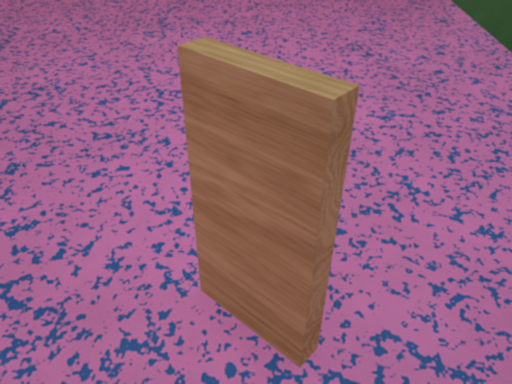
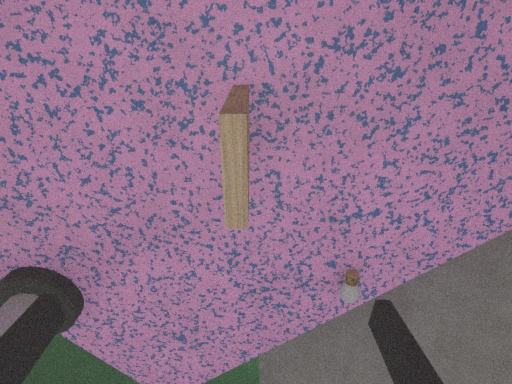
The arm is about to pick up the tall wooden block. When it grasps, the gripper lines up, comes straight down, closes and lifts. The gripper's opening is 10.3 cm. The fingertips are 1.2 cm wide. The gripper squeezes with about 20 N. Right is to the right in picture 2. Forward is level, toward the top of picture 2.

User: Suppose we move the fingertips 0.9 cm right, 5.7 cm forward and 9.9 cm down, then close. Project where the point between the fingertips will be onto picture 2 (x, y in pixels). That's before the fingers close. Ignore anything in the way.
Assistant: (246, 90)

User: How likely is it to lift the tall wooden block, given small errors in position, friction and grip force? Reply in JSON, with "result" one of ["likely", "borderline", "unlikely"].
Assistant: {"result": "borderline"}
